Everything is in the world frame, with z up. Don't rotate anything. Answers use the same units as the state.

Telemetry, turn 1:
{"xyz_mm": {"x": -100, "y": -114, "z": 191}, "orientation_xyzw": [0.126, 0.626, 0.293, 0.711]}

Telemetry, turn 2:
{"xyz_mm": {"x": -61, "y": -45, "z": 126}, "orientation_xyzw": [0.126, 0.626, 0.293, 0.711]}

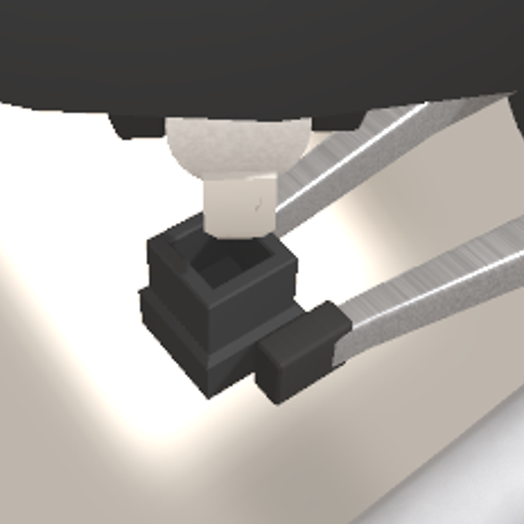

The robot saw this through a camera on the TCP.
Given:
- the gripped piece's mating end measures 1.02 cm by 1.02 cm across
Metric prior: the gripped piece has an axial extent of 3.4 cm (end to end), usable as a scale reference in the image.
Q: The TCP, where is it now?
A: {"x": -61, "y": -45, "z": 126}
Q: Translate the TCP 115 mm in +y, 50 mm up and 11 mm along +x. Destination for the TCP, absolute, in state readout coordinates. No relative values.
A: {"x": -50, "y": 70, "z": 176}
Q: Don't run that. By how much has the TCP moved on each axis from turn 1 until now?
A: {"x": 39, "y": 69, "z": -65}
